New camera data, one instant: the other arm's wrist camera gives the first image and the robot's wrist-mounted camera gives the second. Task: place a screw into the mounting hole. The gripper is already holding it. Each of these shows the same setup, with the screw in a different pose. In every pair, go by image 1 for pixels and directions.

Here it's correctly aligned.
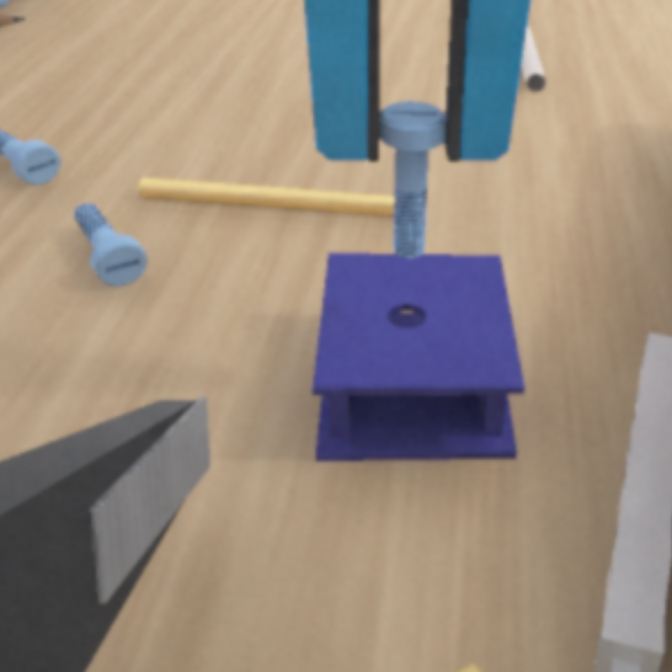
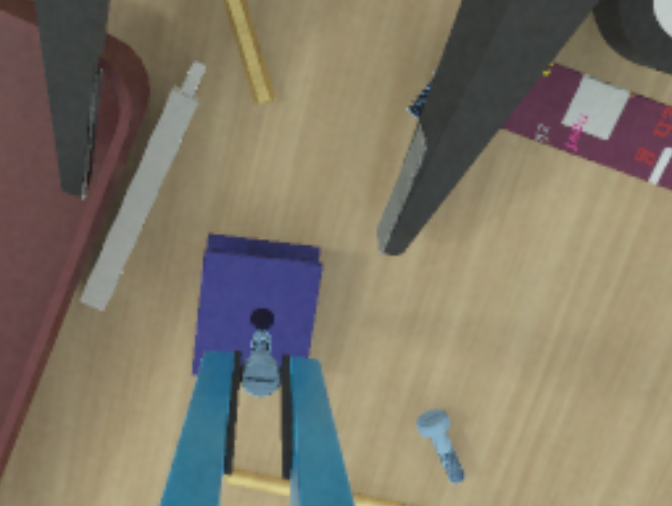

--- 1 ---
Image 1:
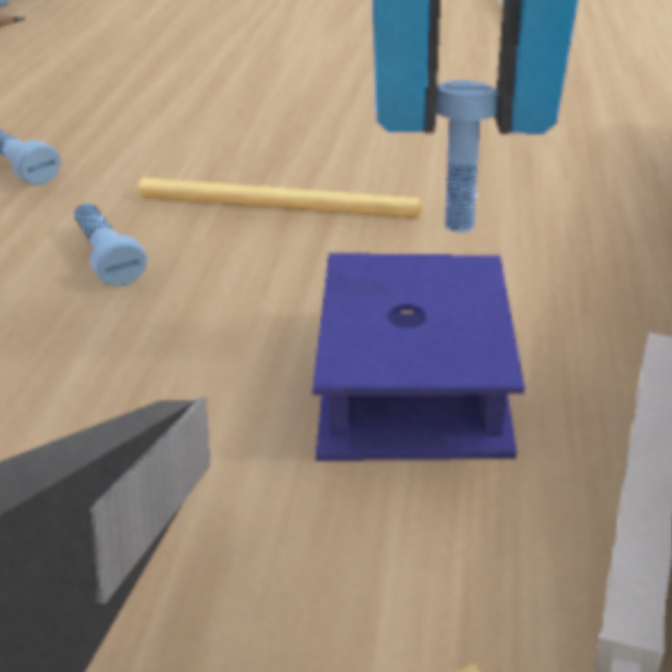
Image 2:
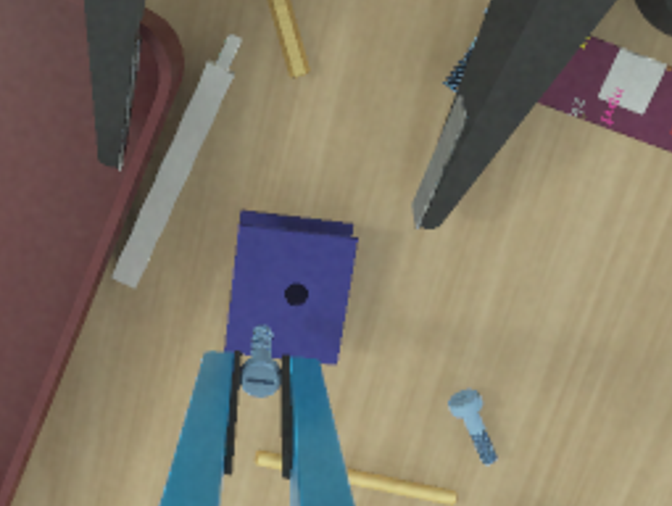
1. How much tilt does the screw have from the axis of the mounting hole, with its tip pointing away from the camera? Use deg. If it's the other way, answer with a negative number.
-6.3
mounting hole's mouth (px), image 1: (407, 316)
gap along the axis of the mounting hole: 13.2 mm

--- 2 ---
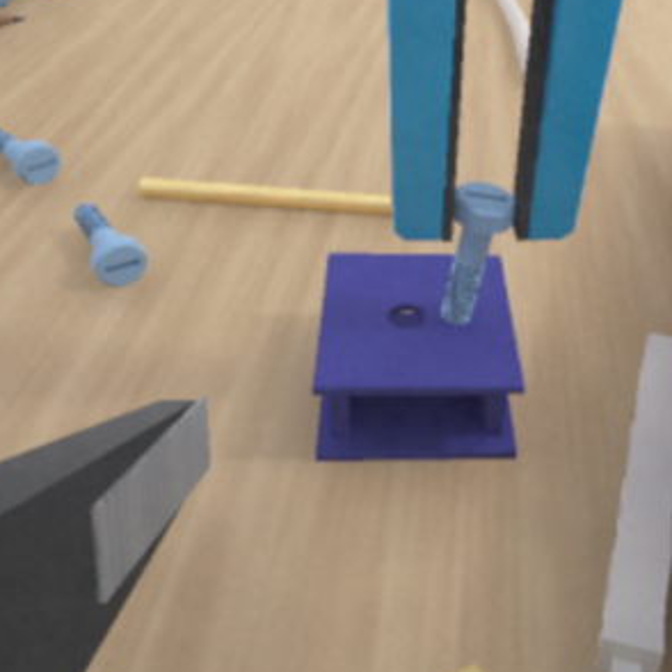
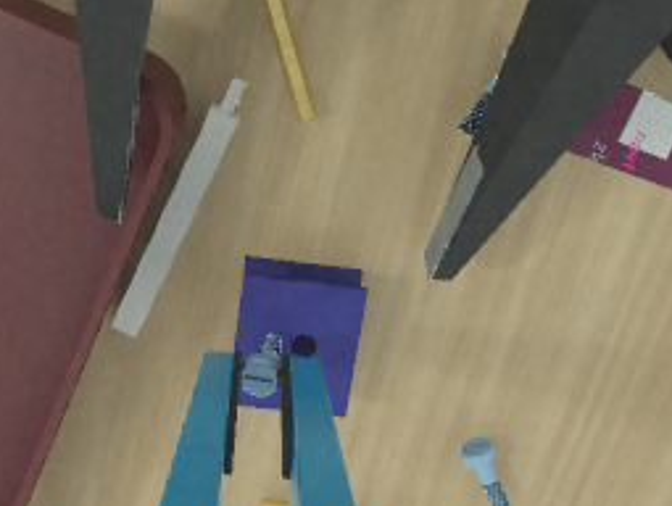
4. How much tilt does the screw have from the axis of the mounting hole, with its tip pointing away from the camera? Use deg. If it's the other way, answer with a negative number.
1.4
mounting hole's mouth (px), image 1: (407, 316)
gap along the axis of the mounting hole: 0.5 mm

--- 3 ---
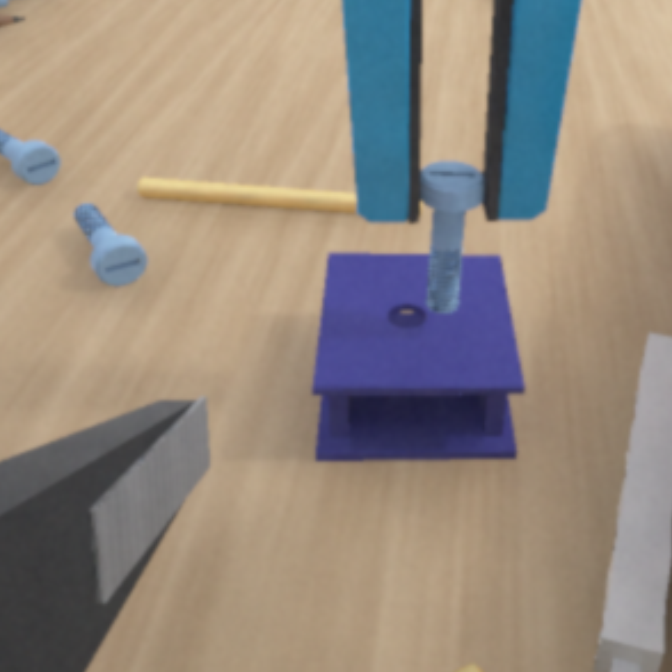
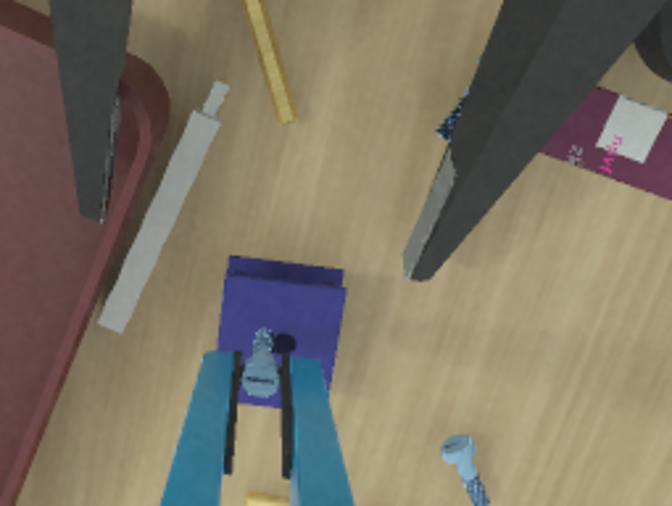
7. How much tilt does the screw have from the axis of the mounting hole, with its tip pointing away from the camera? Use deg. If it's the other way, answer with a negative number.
-1.1
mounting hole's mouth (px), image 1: (407, 316)
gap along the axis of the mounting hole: 5.0 mm

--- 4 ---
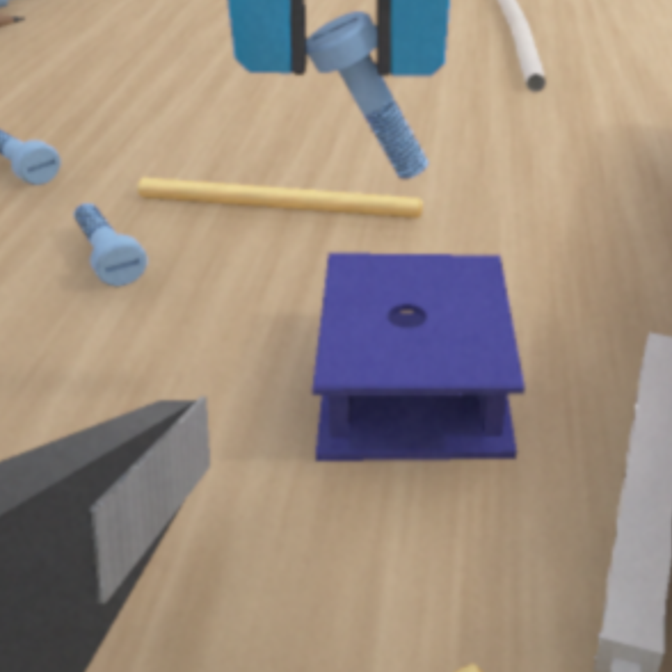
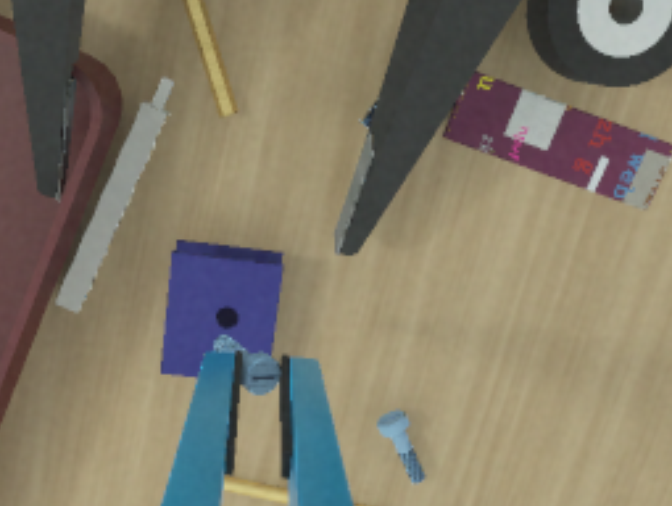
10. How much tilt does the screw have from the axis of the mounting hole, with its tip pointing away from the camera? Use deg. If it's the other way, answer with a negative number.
2.1
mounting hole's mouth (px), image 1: (407, 316)
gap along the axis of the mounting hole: 27.7 mm
